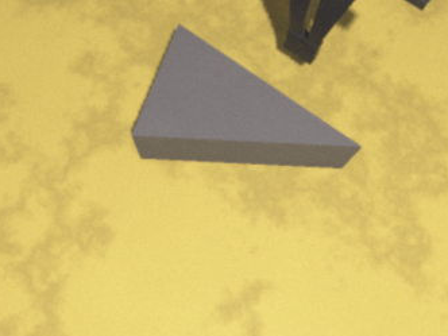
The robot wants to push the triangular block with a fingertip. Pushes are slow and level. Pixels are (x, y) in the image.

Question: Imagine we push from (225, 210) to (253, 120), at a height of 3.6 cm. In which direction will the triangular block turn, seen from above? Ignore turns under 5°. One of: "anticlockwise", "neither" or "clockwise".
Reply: anticlockwise
